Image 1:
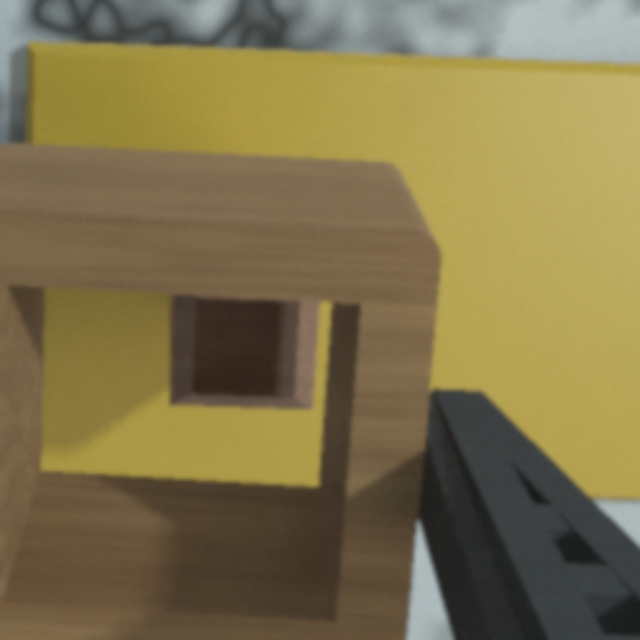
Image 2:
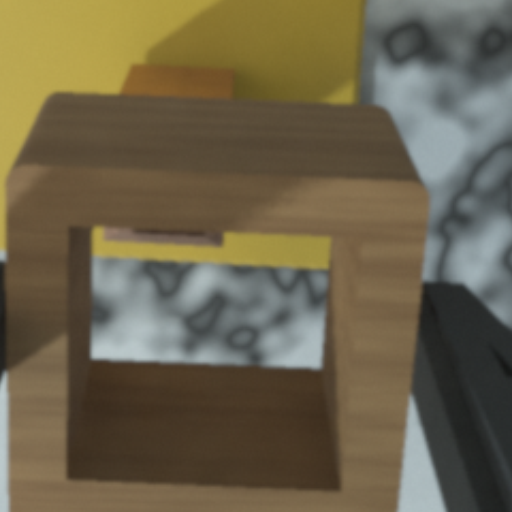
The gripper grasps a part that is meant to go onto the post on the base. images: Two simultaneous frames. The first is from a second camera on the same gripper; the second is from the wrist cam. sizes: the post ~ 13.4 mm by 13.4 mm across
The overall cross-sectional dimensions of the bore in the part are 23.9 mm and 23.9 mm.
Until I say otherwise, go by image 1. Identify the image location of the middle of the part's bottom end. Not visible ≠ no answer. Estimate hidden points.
(185, 348)
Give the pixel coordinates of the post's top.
(245, 348)
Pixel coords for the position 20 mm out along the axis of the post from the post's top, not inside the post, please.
(259, 445)
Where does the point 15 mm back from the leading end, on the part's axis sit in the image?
(178, 423)
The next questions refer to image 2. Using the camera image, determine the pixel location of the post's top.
(162, 194)
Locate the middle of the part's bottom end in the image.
(210, 258)
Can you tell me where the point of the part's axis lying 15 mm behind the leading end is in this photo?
(209, 330)
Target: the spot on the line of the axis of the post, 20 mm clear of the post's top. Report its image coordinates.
(143, 276)
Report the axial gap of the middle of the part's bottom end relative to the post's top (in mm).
9
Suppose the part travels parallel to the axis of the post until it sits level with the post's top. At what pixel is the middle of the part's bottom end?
(214, 224)
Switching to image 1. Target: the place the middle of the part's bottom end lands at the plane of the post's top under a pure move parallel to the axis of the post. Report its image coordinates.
(184, 313)
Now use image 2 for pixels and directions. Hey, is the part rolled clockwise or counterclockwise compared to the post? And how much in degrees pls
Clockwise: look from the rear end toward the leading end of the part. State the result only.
0°
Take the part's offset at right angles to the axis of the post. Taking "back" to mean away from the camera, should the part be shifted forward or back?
forward
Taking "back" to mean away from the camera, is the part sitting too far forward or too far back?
too far back
